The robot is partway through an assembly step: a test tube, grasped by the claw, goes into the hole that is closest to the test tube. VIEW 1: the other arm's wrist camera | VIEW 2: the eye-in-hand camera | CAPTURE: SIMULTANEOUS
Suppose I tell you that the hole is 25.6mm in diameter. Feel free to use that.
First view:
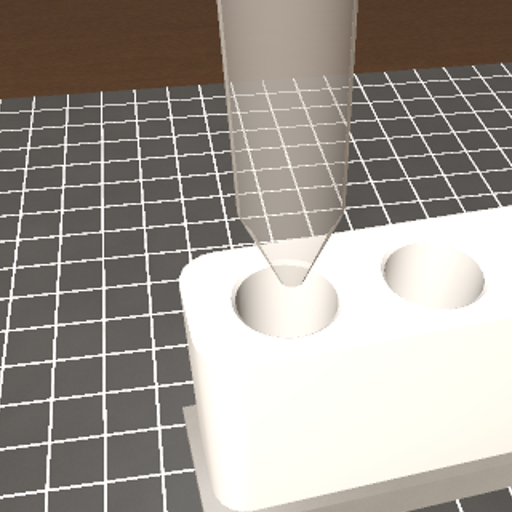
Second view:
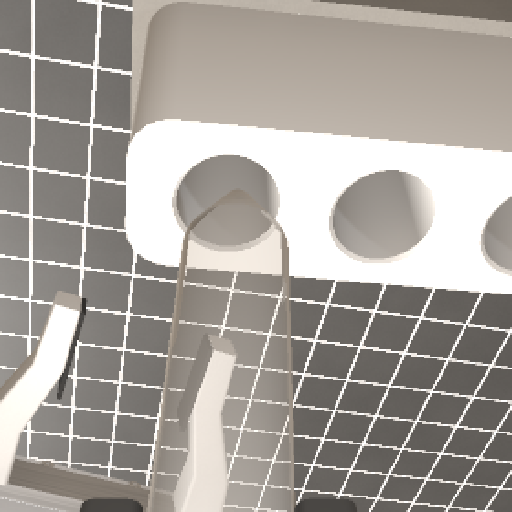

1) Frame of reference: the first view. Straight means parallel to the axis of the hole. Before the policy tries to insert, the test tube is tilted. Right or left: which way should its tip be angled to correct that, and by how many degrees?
Left, 2 degrees

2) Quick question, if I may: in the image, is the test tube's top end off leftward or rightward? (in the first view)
It is off 2° leftward.

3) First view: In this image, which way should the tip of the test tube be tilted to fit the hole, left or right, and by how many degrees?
Left, 2 degrees

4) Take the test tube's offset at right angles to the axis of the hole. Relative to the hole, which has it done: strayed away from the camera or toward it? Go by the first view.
away

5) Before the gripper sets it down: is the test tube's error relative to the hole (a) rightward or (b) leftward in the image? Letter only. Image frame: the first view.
a
